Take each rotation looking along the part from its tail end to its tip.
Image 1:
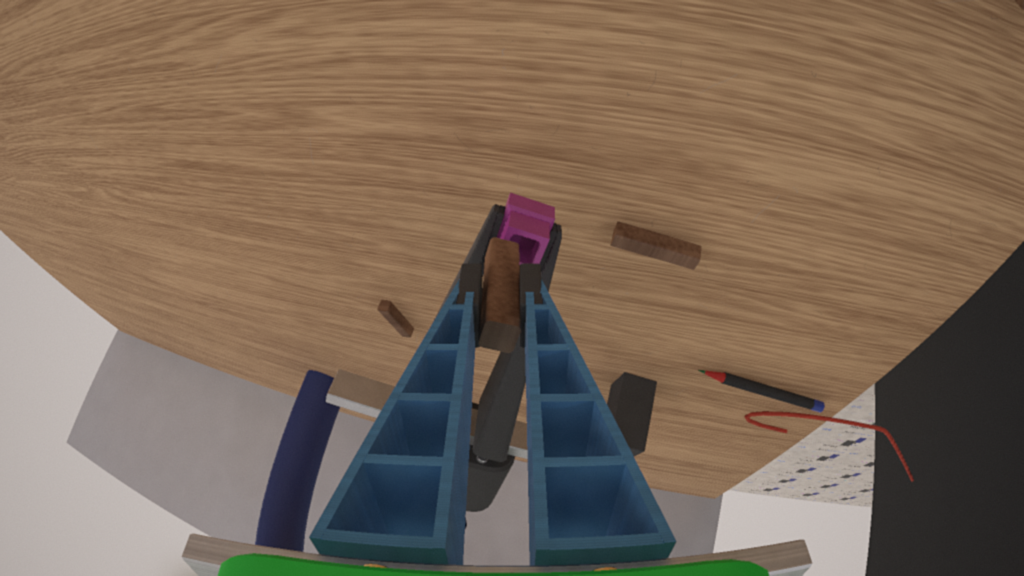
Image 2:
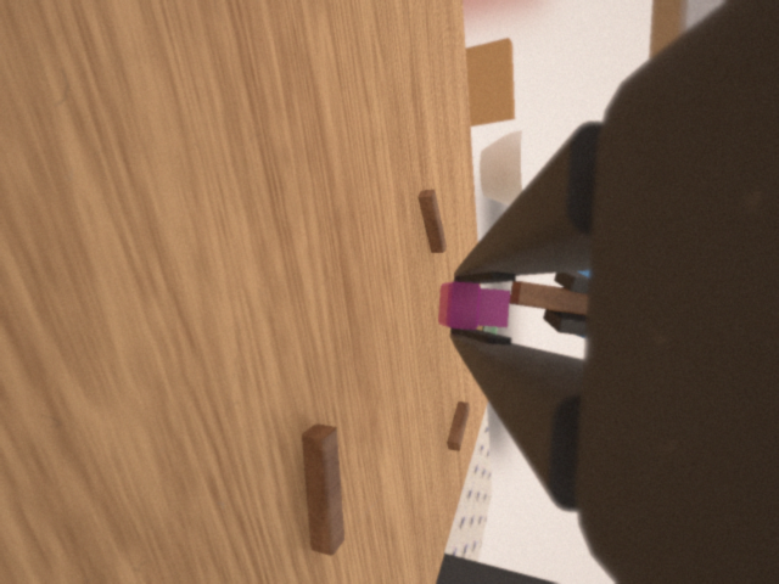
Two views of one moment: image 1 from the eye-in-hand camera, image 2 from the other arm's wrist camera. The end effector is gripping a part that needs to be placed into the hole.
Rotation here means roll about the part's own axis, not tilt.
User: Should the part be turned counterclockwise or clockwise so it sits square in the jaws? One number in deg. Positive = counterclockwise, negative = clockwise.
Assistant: 16
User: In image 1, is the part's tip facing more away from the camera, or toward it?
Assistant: Away
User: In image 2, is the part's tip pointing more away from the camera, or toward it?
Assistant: Toward
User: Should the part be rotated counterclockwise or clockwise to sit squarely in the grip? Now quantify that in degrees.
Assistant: Counterclockwise, 16°
